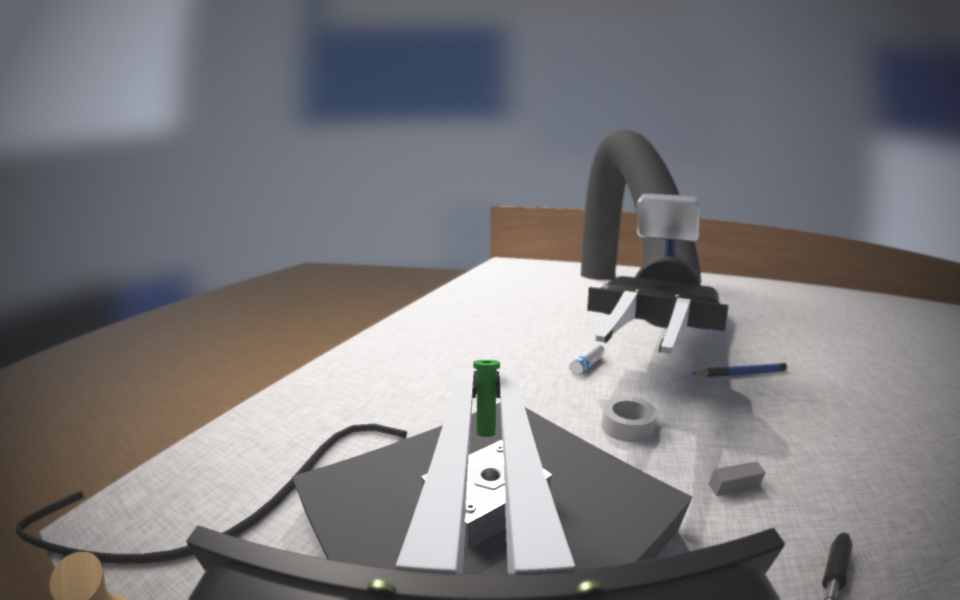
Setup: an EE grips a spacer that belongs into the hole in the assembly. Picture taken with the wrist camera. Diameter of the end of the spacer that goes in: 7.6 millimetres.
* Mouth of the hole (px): (490, 474)
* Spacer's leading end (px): (485, 433)
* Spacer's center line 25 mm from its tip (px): (486, 372)
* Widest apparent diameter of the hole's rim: 18 px
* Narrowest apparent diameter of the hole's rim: 12 px
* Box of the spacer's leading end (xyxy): [476, 429, 495, 437]
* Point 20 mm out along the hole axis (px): (491, 437)
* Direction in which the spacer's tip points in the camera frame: [-0.01, 1.00, 0.05]
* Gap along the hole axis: 24 mm
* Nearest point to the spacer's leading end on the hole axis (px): (491, 429)
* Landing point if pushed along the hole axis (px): (485, 478)

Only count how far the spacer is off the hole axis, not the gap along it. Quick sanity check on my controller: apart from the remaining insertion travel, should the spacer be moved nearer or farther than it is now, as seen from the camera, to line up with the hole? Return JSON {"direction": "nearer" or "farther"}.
{"direction": "farther"}

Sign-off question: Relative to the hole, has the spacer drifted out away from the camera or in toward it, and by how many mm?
In toward the camera, 3 mm

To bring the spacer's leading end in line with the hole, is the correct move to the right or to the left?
Right

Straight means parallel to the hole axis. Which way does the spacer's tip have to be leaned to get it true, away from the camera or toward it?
Away
